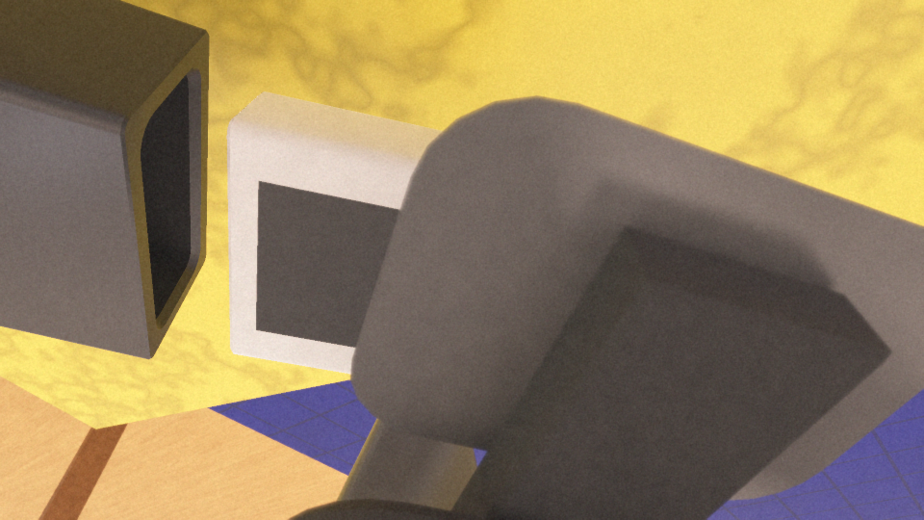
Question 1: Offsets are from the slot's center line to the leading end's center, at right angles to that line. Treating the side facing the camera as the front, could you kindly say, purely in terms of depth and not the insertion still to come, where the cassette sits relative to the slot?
In front of it

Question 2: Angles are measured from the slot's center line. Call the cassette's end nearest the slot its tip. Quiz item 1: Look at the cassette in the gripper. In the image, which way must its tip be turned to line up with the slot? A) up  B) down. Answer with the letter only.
A

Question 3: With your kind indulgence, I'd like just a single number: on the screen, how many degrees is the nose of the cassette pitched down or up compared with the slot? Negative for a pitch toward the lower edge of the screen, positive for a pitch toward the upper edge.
-5°

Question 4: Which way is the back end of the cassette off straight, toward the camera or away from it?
Toward the camera, by 6°.

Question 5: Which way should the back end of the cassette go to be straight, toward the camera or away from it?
Away from the camera, by 6°.

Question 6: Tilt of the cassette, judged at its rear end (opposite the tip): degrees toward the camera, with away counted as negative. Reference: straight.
6°
